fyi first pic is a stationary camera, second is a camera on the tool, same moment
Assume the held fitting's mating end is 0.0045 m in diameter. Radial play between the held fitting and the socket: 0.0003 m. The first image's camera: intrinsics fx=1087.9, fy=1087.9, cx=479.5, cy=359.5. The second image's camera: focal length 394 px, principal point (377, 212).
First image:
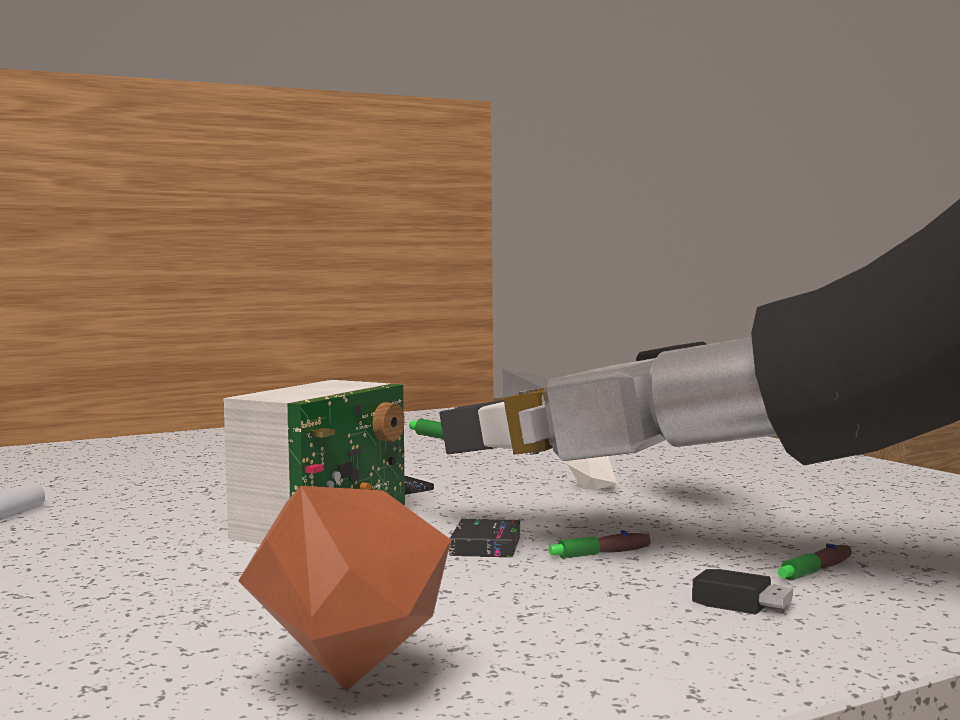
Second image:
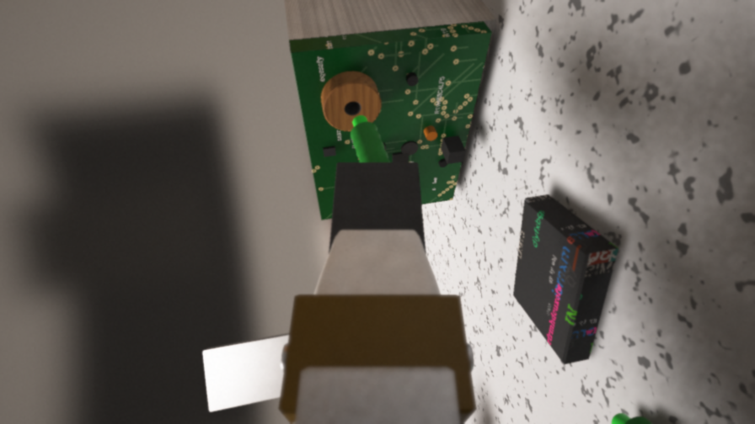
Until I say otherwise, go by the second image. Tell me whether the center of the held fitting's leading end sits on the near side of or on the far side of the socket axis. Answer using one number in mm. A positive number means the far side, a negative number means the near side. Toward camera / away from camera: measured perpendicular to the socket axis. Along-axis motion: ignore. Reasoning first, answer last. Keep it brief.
The second image: tip at (359, 120), socket at (352, 108)
The first image: tip at (411, 424), socket at (394, 422)
Let g be the gap along the axis, d the offset away from the second image's camera, and s the offset to the right in the second image
s ≈ 1.2 mm
In the second image it looks 4.0 mm out along the axis: 0.61 g + 0.8 d - 0.01 s = 4.0
In the first image it looks 8.7 mm out along the axis: 0.82 g - 0.53 d + 0.2 s = 8.7
Solving: g = 9.1 mm, d = -1.9 mm
Answer: -1.9
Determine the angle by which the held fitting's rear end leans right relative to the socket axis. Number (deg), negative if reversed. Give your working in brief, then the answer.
Tip at (359, 120)
10 mm back along its center line: (367, 143)
If it were straight, that would be at (365, 142)
The difference has a component of 2.1 px right
At about 3.41 px/mm, that's 2.1 / 3.41 = 0.6 mm
Its rear end leans asin(0.6 / 10) = 3° that way, so its tip points left
Answer: 3
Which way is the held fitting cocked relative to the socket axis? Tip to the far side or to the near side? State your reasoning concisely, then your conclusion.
Tip at (359, 120)
10 mm back along its center line: (367, 143)
If it were straight, that would be at (365, 142)
The difference has a component of 2.1 px to the far side
At about 2.55 px/mm, that's 2.1 / 2.55 = 0.8 mm
Its rear end leans asin(0.8 / 10) = 5° that way, so its tip points to the near side
Answer: Near side
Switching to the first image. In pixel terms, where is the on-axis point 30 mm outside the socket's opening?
(445, 426)
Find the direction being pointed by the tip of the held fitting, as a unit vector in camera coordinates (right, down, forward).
[-0.82, -0.12, 0.55]
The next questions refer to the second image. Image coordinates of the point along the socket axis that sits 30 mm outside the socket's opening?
(369, 173)
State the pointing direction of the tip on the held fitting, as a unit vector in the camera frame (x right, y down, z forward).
[-0.27, -0.80, 0.54]
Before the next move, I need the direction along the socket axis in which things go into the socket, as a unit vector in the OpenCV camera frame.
[-0.19, -0.77, 0.61]
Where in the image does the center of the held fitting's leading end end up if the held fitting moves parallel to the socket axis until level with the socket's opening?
(355, 103)
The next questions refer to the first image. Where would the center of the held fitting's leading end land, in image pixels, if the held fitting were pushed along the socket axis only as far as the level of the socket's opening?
(396, 423)
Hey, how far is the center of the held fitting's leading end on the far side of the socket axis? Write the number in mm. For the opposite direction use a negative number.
2.2
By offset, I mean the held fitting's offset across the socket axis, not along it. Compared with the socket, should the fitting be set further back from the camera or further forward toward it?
Further forward
